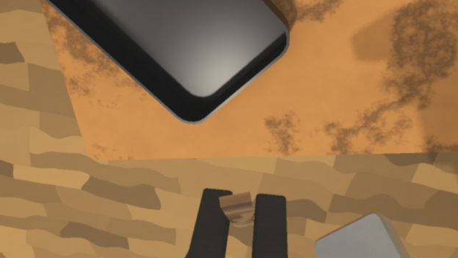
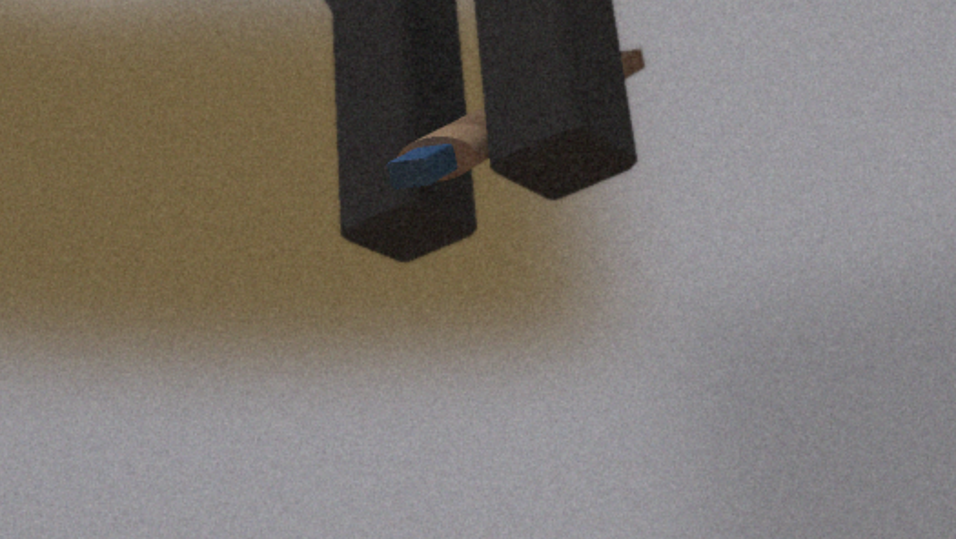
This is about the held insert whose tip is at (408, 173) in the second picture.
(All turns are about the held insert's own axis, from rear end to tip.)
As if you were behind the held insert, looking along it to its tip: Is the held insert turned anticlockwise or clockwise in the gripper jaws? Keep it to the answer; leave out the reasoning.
Anticlockwise
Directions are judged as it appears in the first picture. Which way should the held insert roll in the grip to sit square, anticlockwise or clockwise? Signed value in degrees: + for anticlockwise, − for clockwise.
-15
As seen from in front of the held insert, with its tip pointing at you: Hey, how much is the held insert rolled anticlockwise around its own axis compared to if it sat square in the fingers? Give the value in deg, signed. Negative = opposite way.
-15
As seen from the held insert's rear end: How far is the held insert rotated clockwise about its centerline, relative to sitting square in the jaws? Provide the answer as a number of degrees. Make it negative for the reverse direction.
-15
